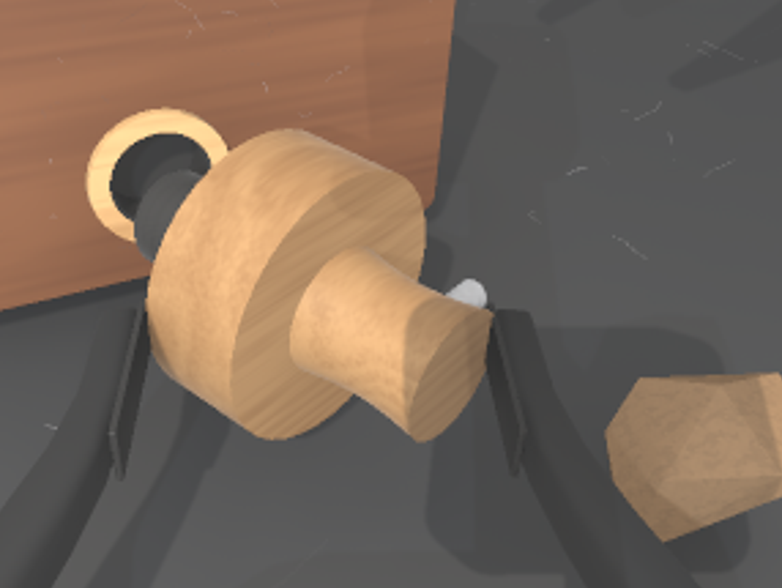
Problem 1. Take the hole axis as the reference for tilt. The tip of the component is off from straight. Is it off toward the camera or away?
toward
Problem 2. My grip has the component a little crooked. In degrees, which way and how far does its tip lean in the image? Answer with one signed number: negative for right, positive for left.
21.8°
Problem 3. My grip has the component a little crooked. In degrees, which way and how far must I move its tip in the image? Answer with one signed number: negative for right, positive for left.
-21.8°
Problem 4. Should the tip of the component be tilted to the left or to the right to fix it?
The tip should be tilted to the right.
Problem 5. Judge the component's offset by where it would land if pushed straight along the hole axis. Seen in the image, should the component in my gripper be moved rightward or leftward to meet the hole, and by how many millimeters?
Rightward, 2.0 mm
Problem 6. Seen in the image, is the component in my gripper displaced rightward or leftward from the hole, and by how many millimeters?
Leftward, 2.0 mm
